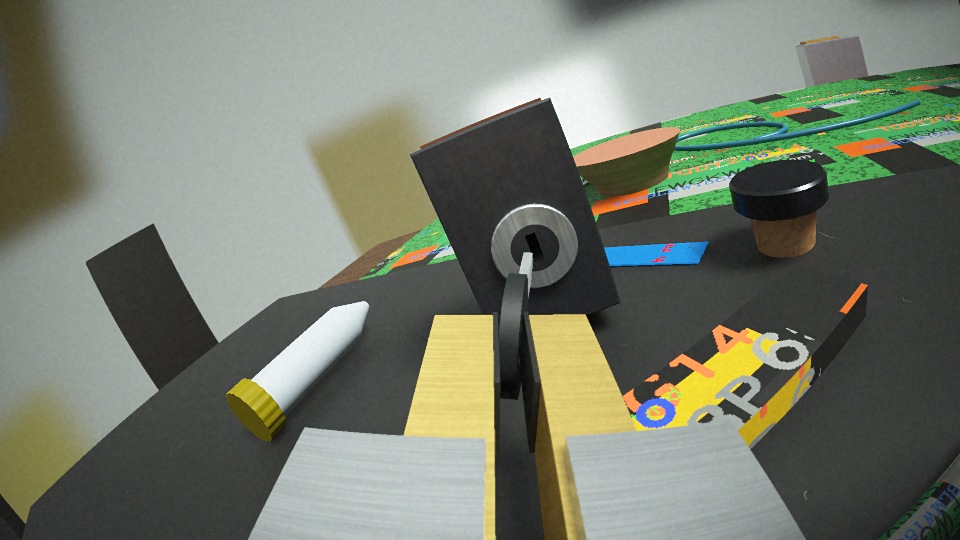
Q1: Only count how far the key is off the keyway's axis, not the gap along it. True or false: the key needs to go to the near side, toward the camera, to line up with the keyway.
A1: True

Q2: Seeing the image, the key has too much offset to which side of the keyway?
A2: The left

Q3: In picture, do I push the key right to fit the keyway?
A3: Yes

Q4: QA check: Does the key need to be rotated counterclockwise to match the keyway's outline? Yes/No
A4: Yes

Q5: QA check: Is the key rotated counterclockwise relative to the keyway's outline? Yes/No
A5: No

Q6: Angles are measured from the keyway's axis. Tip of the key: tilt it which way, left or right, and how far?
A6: 9.4° to the left
